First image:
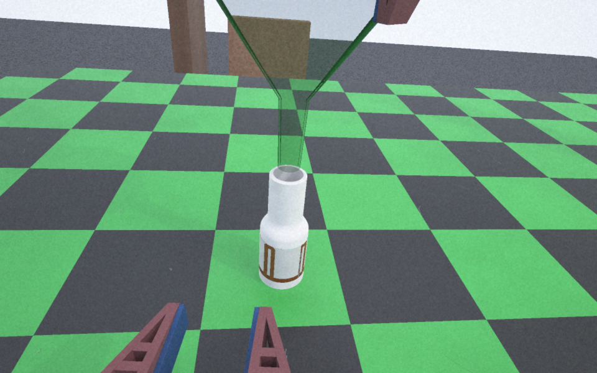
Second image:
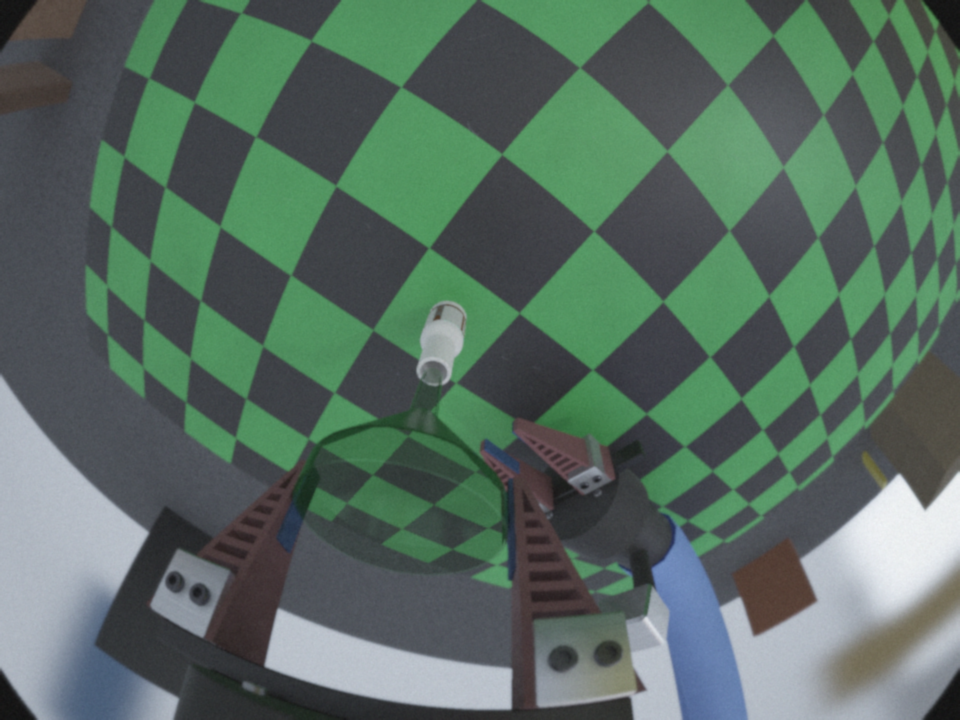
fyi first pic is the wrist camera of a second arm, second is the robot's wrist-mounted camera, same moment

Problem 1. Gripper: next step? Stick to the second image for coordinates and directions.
It's lined up and straight, so guide it straight in.
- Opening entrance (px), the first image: (288,173)
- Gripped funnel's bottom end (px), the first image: (288,166)
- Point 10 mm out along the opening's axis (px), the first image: (290,148)
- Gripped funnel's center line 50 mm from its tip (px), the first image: (300,11)
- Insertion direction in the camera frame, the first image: [-0.08, 0.84, 0.54]
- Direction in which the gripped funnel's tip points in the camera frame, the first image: [-0.08, 0.84, 0.54]
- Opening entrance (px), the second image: (433,372)
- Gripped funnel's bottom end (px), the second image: (432,376)
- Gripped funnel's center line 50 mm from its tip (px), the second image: (408,477)
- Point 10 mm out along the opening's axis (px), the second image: (430,387)
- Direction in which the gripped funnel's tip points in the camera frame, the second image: [0.03, -0.53, 0.85]
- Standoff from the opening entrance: 3 mm
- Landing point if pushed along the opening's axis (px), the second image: (433,372)
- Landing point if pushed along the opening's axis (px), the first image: (288,173)
